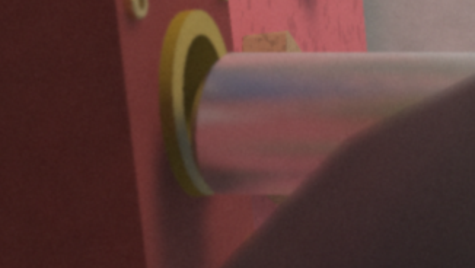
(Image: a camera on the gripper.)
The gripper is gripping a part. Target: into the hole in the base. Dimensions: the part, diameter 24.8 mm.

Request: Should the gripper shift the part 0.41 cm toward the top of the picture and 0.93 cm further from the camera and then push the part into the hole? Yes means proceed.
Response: No. Swing the part's tail end 7 degrees toward the top of the picture and 8 degrees further from the camera, pivoting on its tip. Then make that move, and guide it straight in.
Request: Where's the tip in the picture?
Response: (219, 122)
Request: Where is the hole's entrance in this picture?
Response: (206, 101)
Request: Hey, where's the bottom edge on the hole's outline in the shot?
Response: (211, 169)
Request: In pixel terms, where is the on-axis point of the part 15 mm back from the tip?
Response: (304, 122)
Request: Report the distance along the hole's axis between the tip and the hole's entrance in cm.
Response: 0.47 cm
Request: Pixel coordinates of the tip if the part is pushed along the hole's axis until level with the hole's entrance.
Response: (190, 126)
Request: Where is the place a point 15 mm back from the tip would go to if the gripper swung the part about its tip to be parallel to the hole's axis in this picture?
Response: (307, 111)
